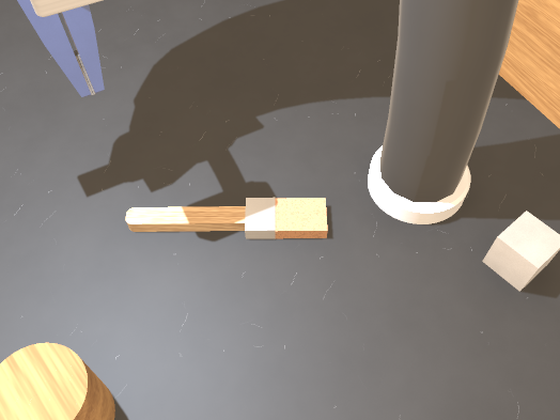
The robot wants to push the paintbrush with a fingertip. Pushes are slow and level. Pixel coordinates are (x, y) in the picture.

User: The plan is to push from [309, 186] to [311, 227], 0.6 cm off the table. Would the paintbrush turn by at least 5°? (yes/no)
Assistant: yes

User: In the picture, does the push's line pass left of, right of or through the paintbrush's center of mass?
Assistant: Right of it

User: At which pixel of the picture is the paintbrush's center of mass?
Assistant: [241, 218]

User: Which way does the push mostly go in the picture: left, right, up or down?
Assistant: down
